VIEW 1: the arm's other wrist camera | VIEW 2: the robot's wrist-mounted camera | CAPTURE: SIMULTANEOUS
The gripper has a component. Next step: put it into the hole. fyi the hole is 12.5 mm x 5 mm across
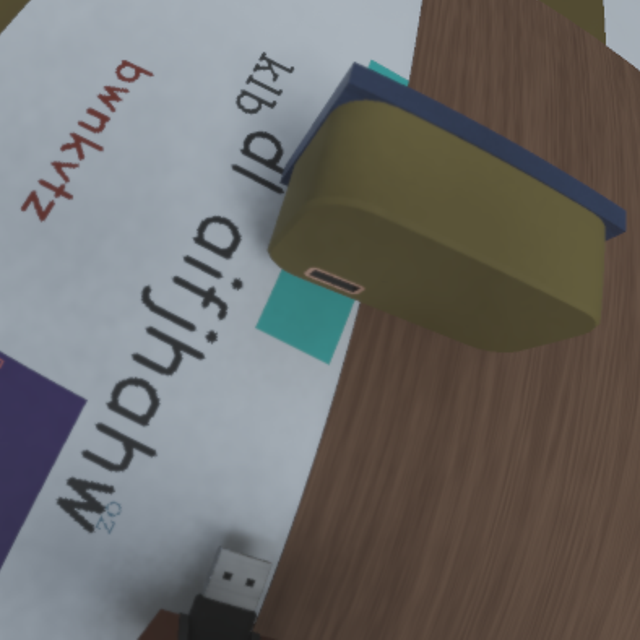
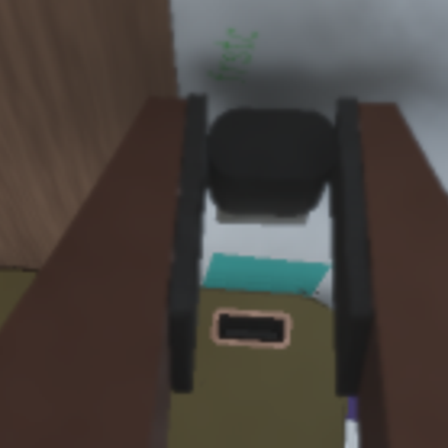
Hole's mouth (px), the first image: [334, 281]
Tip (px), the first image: [245, 554]
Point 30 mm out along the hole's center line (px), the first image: [299, 399]
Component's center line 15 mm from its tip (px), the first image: [222, 615]
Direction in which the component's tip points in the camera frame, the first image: [0.34, -0.83, 0.44]
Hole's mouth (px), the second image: [251, 328]
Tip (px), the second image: [261, 209]
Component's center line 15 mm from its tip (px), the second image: [266, 179]
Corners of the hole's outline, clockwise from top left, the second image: [218, 313], [285, 318], [284, 343], [216, 338]
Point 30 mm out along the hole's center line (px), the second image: [254, 285]
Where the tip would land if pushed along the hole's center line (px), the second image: [251, 328]
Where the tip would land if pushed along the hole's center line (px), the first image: [334, 281]
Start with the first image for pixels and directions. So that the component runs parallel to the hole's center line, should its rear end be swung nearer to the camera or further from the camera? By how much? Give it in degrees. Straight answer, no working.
6.1° further
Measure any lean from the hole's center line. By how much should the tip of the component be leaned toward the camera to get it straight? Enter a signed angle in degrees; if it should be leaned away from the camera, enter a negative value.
6.1°
